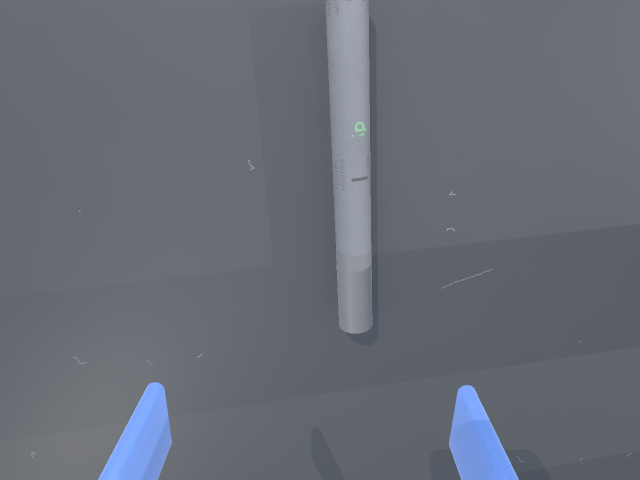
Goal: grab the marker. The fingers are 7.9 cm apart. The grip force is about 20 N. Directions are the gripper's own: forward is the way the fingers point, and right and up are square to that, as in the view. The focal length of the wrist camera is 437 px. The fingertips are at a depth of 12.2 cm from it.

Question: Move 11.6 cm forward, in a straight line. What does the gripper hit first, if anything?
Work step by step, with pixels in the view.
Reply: Path of the gripper's tip: [311, 413] to [313, 250]
Height above the table: 9.6 cm to -2.0 cm
After 9.7 cm, a finger hits the table at [399, 249].
Answer: The table

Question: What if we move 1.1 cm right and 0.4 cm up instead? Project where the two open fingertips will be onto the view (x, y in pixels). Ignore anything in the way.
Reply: [207, 403] and [491, 405]

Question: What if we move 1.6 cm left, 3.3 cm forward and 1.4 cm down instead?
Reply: [157, 374] and [376, 376]

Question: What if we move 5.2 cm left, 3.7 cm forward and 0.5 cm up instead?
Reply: [51, 323] and [275, 325]

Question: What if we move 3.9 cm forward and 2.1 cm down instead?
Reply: [207, 380] and [415, 382]
